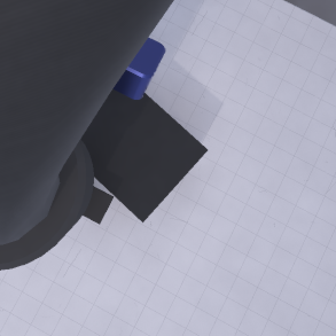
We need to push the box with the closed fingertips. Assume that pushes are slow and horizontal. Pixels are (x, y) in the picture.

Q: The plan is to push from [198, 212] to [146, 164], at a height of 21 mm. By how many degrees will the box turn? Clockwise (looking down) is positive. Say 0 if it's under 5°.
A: 0
